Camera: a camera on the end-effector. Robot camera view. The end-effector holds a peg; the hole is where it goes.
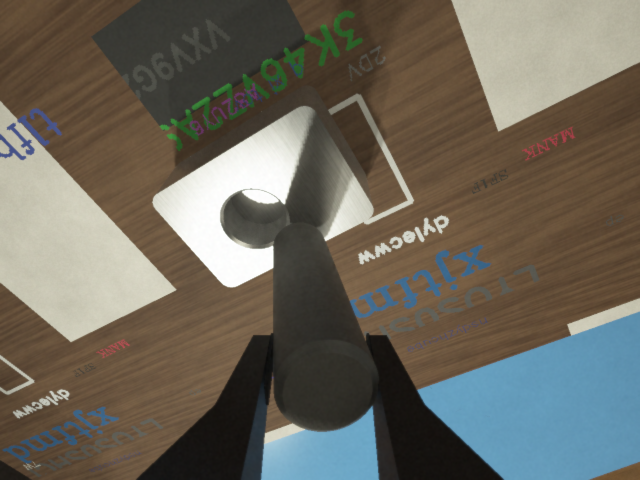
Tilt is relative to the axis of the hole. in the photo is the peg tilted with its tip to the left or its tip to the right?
left

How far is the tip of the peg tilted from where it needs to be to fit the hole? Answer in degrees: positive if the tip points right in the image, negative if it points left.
-3°

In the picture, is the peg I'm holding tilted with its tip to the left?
Yes

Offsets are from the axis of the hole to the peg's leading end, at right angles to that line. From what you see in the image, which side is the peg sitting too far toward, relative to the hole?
The right

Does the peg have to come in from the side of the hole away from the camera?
Yes

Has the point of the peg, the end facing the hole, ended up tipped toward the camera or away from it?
Away from it

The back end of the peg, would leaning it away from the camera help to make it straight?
Yes
